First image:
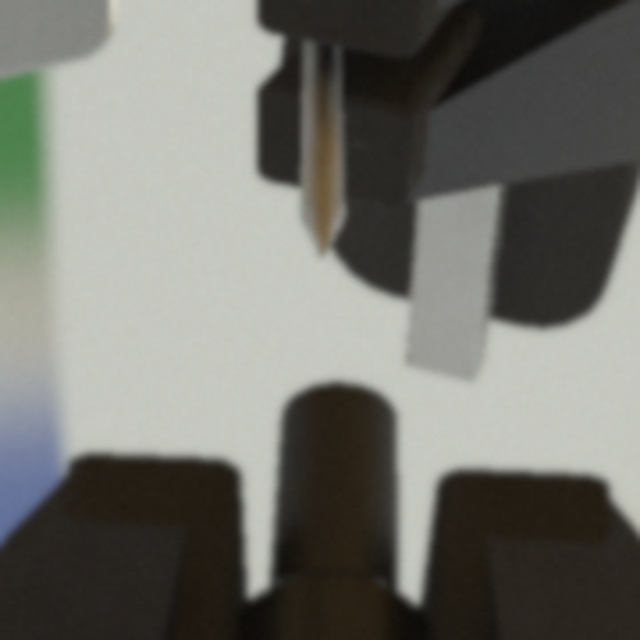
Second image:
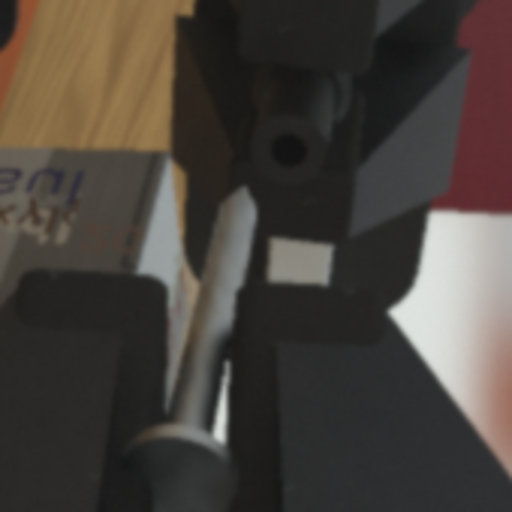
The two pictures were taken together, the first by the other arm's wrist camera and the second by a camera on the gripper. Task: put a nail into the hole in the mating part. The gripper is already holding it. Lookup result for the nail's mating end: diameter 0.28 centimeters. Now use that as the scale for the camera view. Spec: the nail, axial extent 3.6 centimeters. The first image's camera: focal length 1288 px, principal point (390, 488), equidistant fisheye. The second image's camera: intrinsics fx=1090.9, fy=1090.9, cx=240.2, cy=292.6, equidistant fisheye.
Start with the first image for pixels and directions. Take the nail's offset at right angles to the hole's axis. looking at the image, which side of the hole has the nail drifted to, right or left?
left

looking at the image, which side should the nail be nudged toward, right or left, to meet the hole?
right

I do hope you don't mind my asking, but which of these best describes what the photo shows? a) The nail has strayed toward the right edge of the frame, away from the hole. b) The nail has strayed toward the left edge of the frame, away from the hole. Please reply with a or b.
b

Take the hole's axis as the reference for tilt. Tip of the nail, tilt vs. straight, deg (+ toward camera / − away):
2°

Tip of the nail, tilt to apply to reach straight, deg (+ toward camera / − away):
-2°

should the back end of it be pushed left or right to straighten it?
right

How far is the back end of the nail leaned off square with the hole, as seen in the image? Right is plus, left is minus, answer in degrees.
-2°

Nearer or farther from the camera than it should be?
nearer
